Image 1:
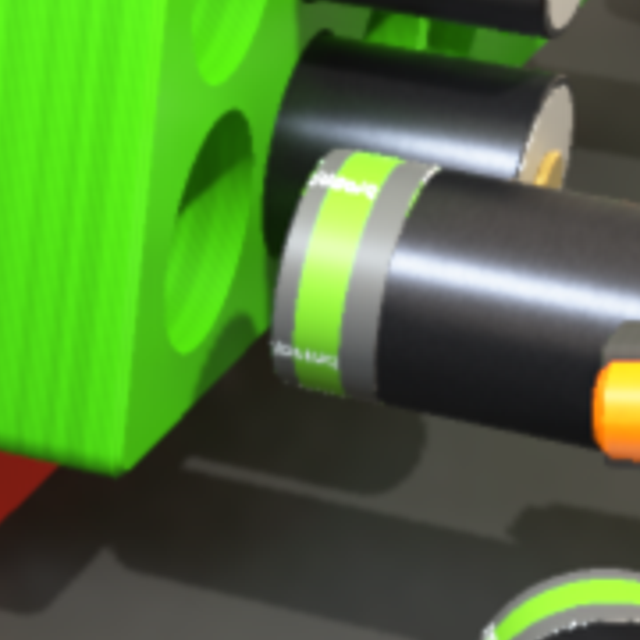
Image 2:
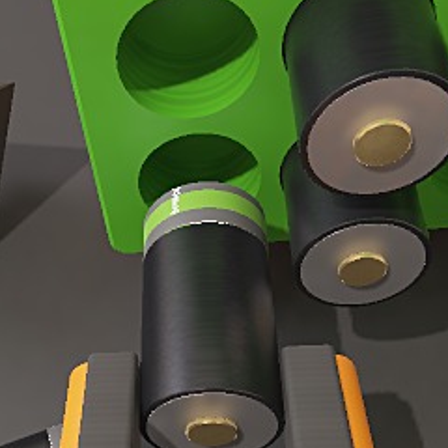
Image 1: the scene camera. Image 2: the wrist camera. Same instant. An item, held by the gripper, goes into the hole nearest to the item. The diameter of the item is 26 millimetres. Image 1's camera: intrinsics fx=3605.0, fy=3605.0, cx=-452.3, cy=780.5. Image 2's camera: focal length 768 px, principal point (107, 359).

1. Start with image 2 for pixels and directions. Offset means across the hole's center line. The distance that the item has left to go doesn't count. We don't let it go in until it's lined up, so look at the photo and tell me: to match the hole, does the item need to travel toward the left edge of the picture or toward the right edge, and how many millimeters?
Toward the left edge, 0.8 mm
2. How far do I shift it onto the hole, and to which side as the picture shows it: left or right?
0.8 mm to the left
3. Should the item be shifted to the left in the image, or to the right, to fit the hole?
It should be shifted to the left.
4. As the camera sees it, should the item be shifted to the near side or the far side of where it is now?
the near side
